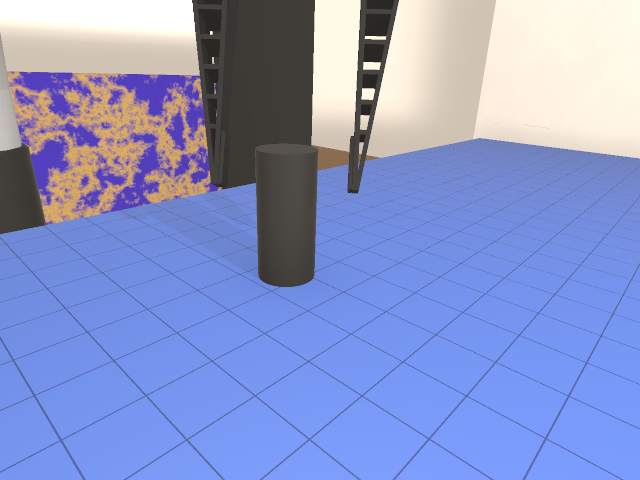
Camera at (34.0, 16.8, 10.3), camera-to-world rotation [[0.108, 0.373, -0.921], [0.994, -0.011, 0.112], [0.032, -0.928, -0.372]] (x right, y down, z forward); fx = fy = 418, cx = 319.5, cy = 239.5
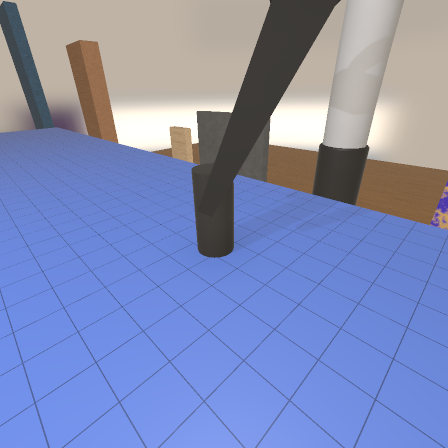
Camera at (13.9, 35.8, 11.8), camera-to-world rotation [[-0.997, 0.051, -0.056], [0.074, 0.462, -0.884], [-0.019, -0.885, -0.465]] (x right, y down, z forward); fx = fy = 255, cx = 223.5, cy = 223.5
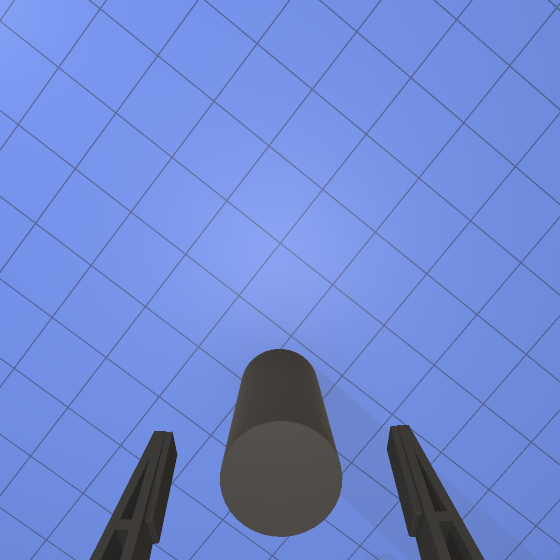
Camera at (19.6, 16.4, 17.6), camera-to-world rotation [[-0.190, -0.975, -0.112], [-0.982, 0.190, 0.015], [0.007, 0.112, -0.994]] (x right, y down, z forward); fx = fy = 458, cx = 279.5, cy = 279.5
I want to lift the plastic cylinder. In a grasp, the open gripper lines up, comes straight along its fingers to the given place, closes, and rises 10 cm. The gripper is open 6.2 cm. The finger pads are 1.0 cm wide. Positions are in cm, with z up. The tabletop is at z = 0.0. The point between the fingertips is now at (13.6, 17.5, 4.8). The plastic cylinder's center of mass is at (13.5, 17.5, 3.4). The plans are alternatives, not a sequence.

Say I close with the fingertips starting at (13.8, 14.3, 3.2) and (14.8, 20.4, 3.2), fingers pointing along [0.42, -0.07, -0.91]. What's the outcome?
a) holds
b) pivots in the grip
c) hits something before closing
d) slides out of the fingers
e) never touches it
a

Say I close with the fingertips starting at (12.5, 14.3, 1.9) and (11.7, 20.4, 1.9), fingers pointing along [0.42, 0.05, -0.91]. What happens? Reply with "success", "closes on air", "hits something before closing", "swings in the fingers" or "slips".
slips

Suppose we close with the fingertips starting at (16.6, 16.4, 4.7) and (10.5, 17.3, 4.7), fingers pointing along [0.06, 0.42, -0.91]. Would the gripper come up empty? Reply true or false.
false

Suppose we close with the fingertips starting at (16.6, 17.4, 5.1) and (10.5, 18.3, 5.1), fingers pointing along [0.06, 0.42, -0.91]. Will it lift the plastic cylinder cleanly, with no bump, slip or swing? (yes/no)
yes

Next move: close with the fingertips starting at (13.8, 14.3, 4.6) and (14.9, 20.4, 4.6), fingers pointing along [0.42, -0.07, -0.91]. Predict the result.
It's held firmly, and lifts cleanly.

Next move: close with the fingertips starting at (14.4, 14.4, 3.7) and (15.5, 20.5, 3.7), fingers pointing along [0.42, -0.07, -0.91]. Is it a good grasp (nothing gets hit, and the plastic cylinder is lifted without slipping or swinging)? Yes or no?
Yes

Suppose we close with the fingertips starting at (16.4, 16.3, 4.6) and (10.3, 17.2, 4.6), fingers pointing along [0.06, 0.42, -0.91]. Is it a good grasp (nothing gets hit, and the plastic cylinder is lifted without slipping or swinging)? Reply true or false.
true

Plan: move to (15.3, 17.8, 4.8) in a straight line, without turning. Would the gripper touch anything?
No.
